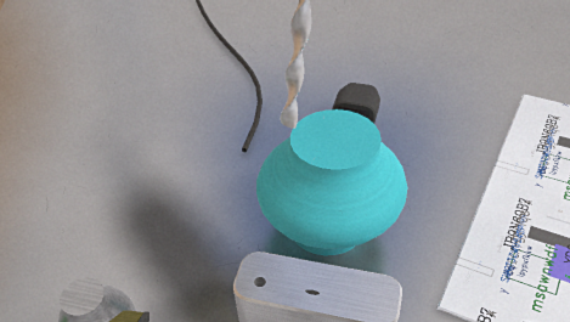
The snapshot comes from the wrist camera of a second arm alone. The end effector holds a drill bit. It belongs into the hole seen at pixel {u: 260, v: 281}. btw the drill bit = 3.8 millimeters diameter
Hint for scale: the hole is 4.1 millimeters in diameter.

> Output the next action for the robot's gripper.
Tilt the drill bit's tail end 7 degrees left and 4 degrees toward the camera, pivoting on its lower end. Shift the drill bit 9.3 mm left and 4.4 mm away from the camera. Then slide it straight in.

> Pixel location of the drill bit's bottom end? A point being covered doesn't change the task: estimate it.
(288, 124)

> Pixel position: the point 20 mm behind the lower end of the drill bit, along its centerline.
(300, 27)

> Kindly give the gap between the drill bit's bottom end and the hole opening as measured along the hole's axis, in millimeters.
65.8 mm

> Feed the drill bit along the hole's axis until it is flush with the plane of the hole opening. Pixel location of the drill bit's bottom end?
(288, 291)
